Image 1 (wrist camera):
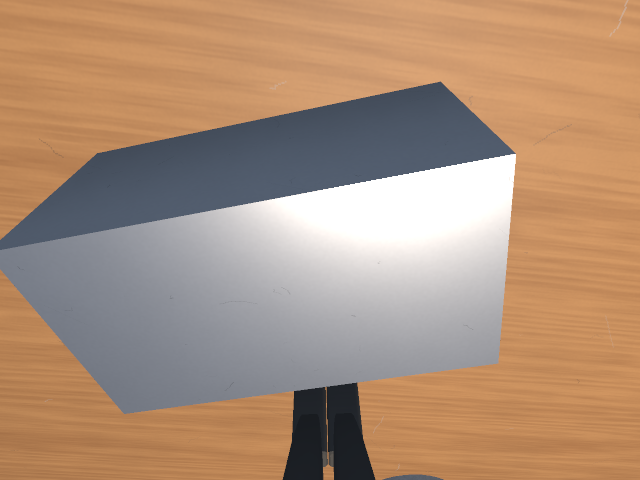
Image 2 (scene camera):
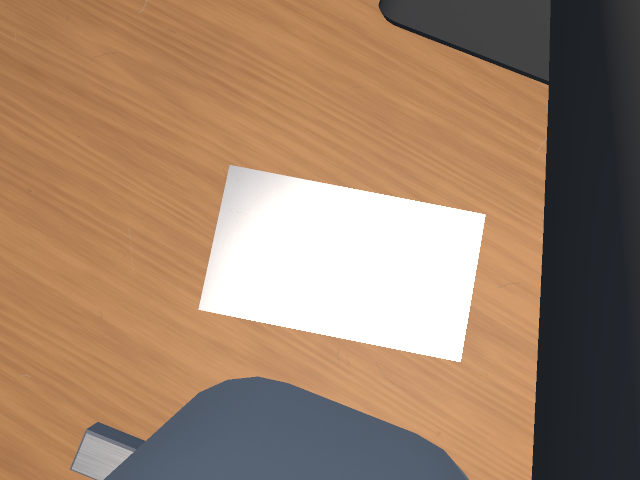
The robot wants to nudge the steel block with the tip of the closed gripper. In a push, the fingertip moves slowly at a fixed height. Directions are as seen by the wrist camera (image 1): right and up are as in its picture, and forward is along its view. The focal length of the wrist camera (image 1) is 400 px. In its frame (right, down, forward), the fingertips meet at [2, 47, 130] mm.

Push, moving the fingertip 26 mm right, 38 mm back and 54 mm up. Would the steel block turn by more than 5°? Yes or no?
Yes

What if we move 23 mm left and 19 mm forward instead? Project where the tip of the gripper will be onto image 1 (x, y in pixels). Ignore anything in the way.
[262, 365]

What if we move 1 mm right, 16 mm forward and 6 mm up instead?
[328, 353]

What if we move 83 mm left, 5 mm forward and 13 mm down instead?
[81, 417]
